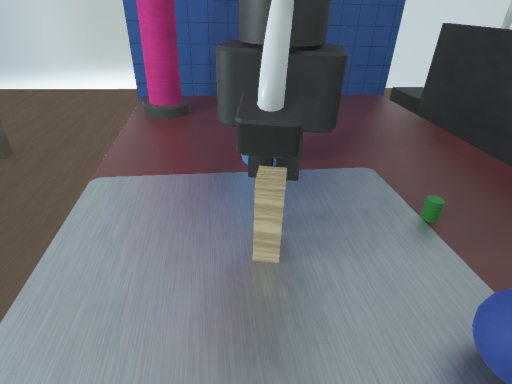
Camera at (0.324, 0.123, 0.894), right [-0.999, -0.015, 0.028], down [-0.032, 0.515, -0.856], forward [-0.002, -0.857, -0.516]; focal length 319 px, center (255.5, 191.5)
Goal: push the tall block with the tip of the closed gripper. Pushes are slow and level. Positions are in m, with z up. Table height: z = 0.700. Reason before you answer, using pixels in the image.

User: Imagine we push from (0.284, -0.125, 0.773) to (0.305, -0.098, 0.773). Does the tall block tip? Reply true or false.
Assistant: Center of mass: (269, 215)
Path: (301, 165) to (279, 179)
The push is 0.073 m up, and the edge of the base is 0.018 m past the center of mass.
Tipping takes table friction over about 0.2, and most tables have more.
Answer: true
